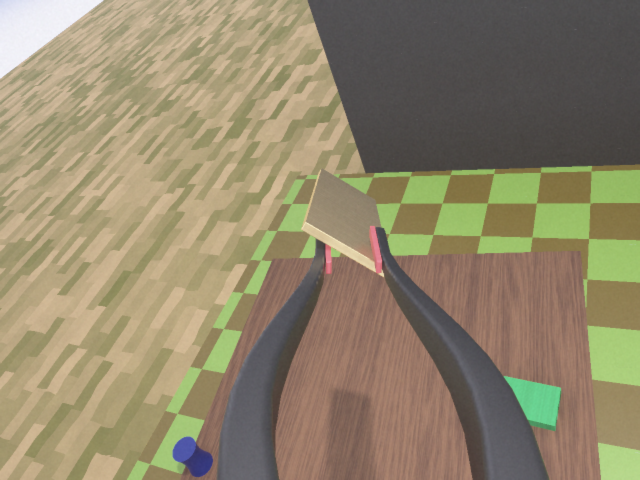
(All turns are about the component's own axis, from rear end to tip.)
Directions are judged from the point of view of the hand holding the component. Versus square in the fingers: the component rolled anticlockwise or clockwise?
Clockwise

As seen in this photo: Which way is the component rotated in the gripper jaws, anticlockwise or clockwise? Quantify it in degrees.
31° clockwise

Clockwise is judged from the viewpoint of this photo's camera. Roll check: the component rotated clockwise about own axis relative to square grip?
Yes
